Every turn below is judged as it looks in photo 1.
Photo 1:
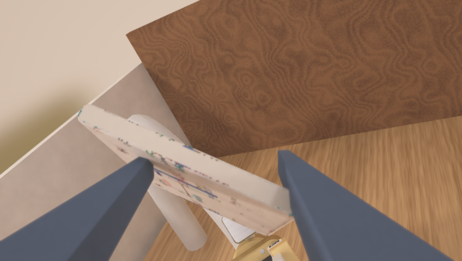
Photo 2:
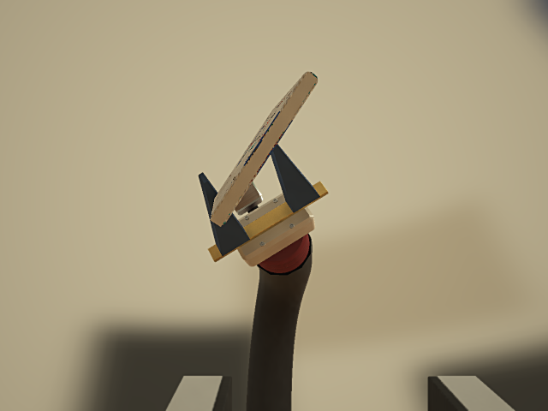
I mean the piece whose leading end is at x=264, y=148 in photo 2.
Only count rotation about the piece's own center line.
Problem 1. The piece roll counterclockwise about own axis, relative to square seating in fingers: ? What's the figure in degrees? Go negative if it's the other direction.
-26
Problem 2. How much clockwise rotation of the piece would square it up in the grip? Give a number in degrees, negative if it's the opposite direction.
-26
